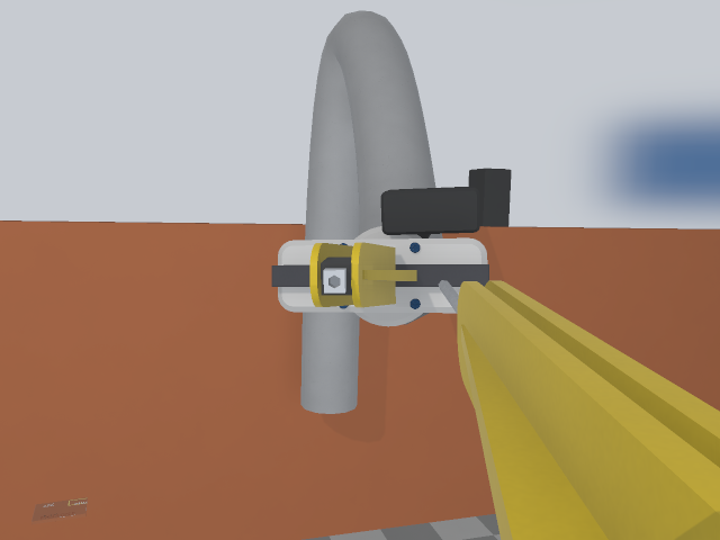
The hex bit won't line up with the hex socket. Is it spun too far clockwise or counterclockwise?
It's spun 21° too far counterclockwise.
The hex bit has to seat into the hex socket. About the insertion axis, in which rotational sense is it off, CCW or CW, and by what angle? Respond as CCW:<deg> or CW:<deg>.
CCW:21
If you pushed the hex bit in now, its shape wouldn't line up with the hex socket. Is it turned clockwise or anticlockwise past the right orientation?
It's turned anticlockwise past it.
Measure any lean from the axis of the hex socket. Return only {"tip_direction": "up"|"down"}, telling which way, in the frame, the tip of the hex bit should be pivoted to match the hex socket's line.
{"tip_direction": "down"}
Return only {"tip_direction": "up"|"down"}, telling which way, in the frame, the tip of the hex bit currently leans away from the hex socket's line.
{"tip_direction": "up"}
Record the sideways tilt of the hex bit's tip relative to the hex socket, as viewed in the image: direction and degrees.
Left, 4°
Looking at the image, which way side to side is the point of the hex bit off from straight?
Left
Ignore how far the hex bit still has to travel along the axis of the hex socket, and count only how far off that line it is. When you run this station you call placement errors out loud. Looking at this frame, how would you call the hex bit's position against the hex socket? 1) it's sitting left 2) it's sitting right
2
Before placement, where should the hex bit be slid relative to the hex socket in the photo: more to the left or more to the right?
It should be slid more to the left.
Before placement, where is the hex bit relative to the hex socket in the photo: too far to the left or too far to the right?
It's too far to the right.
